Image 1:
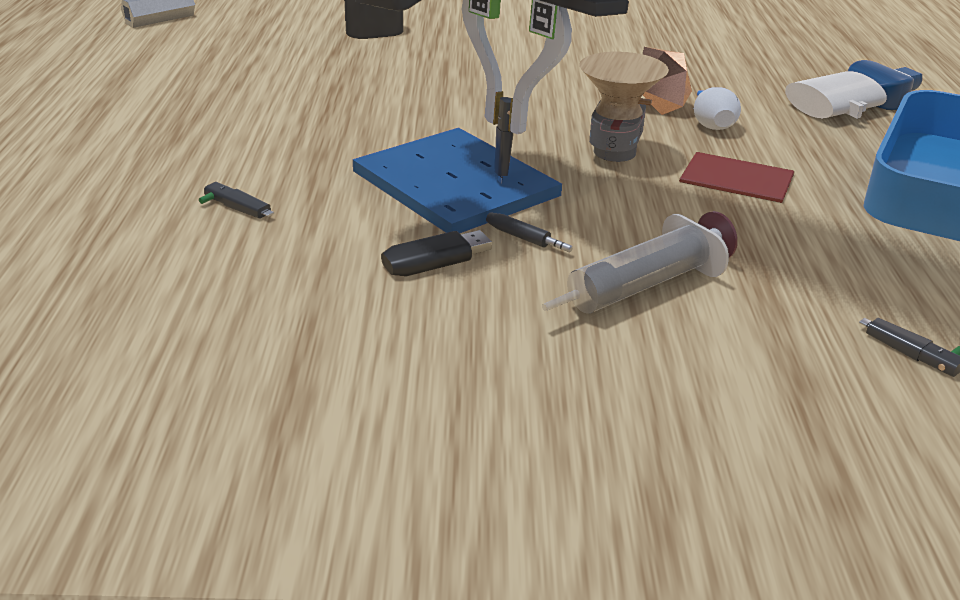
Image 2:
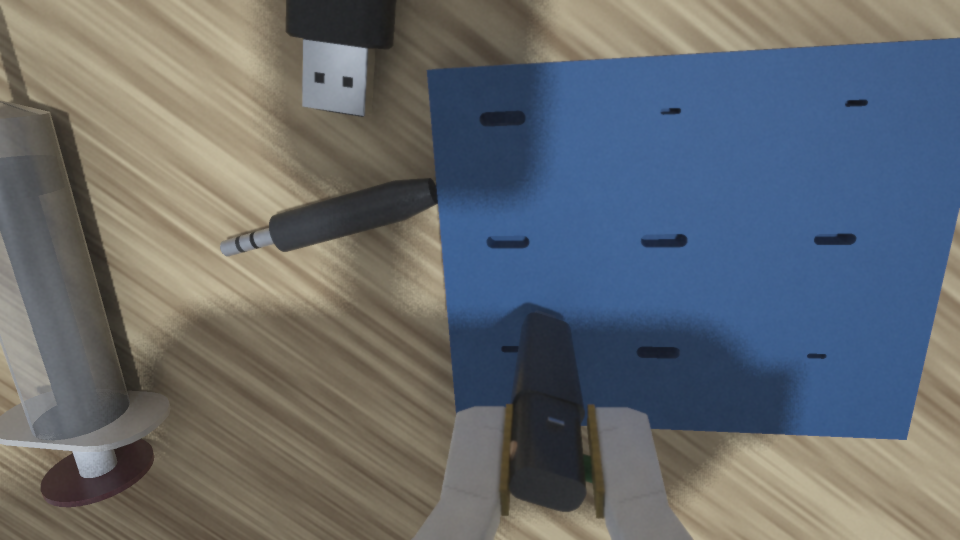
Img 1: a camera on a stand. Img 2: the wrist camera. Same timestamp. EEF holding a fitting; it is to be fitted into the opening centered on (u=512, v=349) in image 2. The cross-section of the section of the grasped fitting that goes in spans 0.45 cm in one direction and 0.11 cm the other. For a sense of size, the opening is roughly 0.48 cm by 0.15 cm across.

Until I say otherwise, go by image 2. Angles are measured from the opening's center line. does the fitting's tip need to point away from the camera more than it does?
yes
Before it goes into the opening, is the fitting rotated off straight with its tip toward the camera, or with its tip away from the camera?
It's rotated with its tip toward the camera.
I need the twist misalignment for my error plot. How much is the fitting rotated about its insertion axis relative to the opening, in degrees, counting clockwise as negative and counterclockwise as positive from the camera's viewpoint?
-21°
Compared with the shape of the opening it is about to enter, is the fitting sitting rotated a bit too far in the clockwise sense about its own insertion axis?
Yes
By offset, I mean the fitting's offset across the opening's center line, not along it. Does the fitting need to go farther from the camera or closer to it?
Farther from the camera, by 8.9 mm.
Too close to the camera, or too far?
Too close.
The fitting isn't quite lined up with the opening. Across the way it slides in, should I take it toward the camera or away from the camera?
away
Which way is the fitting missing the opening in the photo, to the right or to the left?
It's missing it to the right.
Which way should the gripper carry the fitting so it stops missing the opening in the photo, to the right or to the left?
It should carry it to the left.
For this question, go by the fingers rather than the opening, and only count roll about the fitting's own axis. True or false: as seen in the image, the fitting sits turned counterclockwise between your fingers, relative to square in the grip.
False
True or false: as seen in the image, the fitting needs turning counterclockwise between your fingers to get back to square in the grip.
True
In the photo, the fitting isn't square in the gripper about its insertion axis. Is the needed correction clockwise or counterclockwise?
Counterclockwise
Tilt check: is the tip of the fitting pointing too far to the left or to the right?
left
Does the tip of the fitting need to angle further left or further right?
Further right
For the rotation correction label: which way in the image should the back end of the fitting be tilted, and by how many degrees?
Left, 4°
